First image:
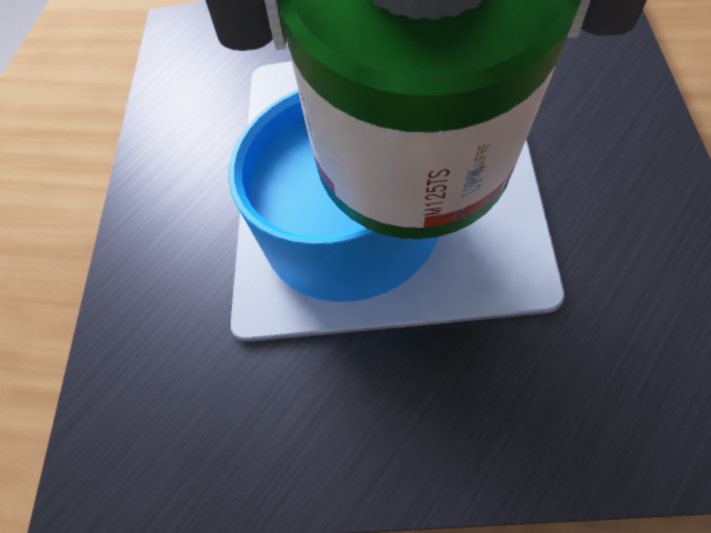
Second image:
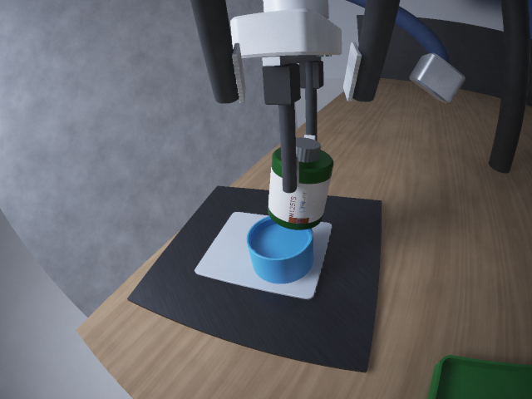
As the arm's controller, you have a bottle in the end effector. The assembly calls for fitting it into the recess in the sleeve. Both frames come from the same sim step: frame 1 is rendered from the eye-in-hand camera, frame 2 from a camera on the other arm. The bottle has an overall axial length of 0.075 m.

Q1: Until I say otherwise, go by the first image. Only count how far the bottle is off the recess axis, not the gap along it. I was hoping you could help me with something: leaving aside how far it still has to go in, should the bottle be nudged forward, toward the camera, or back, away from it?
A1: back

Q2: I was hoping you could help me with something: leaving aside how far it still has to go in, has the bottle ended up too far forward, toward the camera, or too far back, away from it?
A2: forward

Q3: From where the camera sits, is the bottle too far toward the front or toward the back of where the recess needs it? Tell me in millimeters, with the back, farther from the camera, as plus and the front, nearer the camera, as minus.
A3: -12.0 mm

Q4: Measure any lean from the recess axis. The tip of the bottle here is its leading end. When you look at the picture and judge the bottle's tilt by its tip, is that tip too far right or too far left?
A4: The tip is too far left.

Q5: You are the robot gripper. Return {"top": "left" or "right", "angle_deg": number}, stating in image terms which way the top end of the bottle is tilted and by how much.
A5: {"top": "right", "angle_deg": 4}

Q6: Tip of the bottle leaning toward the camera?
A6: No

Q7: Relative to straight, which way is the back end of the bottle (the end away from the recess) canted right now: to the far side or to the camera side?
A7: Camera side

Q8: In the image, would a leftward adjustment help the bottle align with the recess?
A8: Yes

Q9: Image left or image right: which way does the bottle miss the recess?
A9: Image right

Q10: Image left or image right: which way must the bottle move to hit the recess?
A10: Image left
